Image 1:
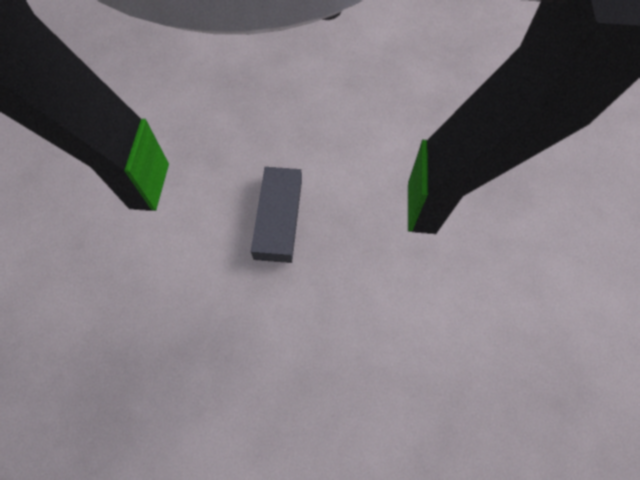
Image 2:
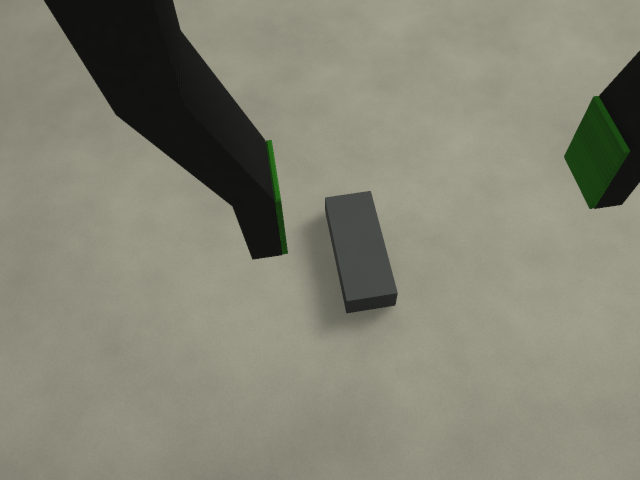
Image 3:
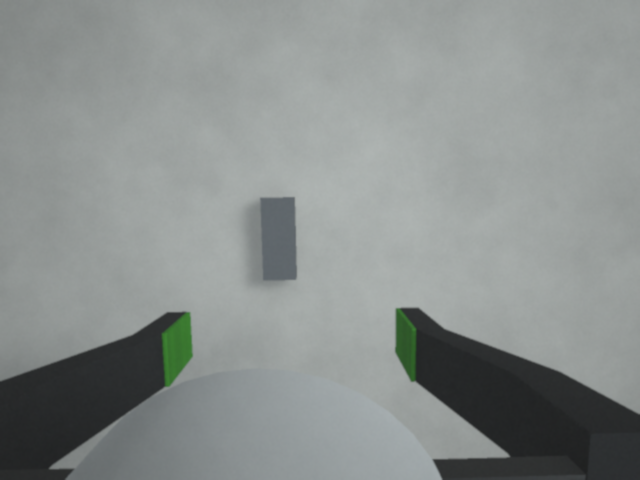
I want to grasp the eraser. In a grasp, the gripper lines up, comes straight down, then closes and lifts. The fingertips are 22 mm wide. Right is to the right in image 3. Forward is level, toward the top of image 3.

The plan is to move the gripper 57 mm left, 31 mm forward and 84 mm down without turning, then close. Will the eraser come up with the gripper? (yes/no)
no

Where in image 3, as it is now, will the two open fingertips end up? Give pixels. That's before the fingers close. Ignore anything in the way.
(149, 246) and (287, 244)

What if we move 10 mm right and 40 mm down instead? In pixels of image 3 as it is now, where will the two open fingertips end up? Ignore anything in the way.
(233, 308) and (396, 305)
